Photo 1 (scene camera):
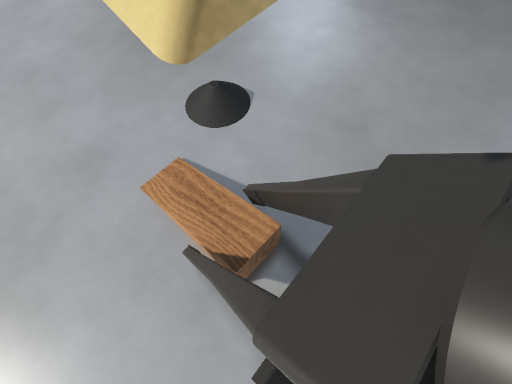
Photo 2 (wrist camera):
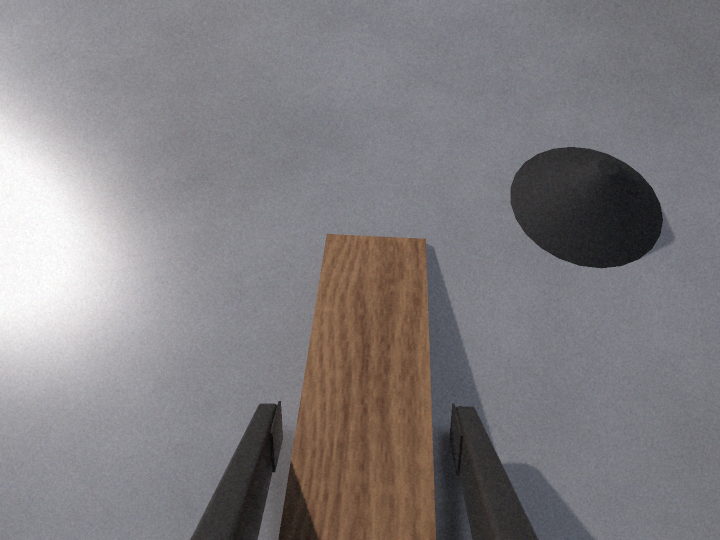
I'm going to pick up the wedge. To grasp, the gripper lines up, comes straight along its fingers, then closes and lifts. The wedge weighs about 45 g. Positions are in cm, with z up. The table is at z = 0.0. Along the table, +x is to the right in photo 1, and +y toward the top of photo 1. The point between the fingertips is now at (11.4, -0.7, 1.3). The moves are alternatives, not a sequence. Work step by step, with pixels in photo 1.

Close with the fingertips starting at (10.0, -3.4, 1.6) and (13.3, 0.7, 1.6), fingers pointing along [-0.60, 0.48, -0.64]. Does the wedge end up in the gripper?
Open fingertips: (198, 259) and (250, 202)
Their height above the table: 1.6 cm
Way in: clear.
The fingers overlap it by 3.1 cm from their tips.
Width at the pads: 4.1 cm
Once gripped, the pads press on it head-on.
Weight: about 45 g
Center of mass: (218, 220)
The pads can hold that.
Answer: Yes.

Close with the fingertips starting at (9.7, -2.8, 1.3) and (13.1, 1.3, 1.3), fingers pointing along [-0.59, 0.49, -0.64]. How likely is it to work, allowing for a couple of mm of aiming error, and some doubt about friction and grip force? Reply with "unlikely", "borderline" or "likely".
Open fingertips: (195, 251) and (247, 196)
Their height above the table: 1.3 cm
Way in: clear.
The fingers overlap it by 3.4 cm from their tips.
Width at the pads: 4.0 cm
Once gripped, the pads press on it head-on.
Weight: about 45 g
Center of mass: (218, 220)
The pads can hold that.
Answer: likely

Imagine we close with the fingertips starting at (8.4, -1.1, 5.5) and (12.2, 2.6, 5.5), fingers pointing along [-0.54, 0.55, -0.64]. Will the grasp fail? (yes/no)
Open fingertips: (160, 198) and (230, 146)
Their height above the table: 5.5 cm
Way in: clear.
Between the pads: nothing. They close 3.3 cm to the side of it.
Answer: yes
